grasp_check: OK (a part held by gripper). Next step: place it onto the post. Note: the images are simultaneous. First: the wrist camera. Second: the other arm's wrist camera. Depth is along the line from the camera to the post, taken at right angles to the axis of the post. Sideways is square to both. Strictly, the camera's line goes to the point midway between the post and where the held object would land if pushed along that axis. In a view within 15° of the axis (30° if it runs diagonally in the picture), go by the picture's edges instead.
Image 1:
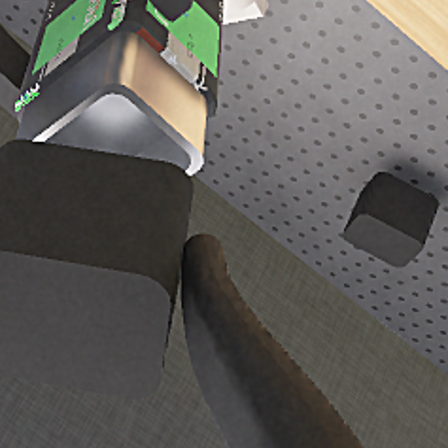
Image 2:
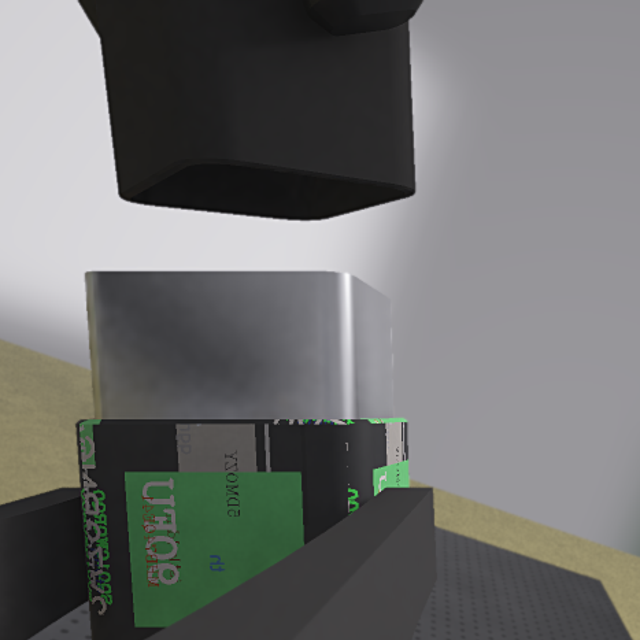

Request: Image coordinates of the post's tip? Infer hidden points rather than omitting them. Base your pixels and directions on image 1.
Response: (103, 163)

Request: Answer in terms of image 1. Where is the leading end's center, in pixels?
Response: (91, 213)

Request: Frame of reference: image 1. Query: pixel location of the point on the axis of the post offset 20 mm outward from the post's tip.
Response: (91, 228)

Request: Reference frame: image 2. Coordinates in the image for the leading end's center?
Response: (265, 197)

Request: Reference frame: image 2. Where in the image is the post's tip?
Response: (253, 288)

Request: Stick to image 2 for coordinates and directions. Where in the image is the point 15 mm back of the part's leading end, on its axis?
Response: (256, 86)

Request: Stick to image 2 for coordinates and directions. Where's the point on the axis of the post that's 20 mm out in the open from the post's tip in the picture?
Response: (246, 148)

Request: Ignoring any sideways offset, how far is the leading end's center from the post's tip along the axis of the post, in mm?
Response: 13.4 mm

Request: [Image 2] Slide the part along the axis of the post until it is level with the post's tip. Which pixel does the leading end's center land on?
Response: (269, 289)

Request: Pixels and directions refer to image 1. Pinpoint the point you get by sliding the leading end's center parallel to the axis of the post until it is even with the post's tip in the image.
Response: (99, 171)

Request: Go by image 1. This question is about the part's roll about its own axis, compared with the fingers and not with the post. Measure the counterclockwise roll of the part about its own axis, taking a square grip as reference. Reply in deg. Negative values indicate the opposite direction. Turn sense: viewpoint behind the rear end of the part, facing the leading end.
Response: -3.8

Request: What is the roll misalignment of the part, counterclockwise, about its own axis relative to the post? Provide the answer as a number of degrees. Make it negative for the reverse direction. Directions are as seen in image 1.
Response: -47.9

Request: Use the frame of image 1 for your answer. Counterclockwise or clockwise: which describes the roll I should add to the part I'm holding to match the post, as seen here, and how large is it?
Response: Counterclockwise, 47.9°.

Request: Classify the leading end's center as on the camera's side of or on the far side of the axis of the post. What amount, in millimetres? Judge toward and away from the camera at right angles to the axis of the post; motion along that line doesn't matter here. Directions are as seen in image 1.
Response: 2.2 mm to the far side

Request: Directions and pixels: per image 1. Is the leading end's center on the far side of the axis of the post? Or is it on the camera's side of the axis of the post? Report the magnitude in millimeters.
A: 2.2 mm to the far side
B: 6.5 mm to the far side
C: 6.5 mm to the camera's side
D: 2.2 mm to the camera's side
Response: A

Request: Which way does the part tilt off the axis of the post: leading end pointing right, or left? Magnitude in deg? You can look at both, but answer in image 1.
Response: 4.4° right

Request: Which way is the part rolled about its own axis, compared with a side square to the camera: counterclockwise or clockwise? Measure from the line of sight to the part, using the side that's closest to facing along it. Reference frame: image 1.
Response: counterclockwise

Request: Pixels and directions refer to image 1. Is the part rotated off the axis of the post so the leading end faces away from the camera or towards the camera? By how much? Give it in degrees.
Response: 3.3° away

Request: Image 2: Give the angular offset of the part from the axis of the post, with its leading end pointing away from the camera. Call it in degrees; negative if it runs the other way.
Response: 5.1

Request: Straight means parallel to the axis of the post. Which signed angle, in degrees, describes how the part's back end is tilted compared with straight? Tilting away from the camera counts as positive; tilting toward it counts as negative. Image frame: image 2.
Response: -5.1°

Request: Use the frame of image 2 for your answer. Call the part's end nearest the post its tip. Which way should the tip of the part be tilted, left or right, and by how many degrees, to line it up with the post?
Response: Left, 2.1 degrees
